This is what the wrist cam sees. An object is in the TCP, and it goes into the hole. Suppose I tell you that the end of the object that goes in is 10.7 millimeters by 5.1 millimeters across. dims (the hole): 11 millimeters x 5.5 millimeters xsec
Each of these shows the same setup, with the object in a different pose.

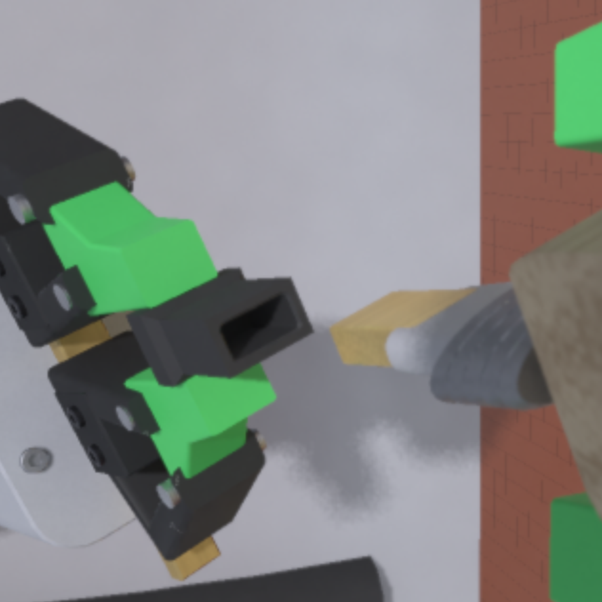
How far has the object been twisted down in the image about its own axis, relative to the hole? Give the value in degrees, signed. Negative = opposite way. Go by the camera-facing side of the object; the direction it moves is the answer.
0

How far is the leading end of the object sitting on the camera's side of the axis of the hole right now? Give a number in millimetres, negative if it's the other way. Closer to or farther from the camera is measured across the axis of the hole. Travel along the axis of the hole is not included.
0

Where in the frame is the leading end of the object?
[368, 326]

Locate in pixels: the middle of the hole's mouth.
[261, 326]

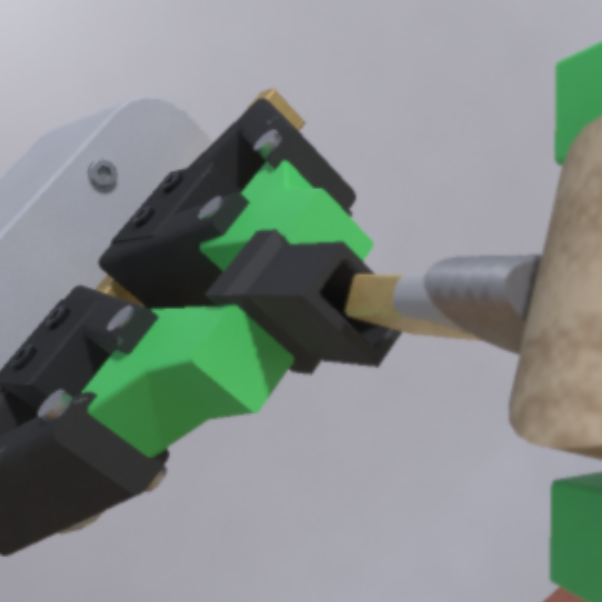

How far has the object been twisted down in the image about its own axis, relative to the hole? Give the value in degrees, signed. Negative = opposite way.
+25

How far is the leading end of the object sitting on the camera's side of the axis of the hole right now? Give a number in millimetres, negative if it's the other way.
0

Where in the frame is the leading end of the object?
[385, 305]

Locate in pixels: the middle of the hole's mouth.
[361, 305]
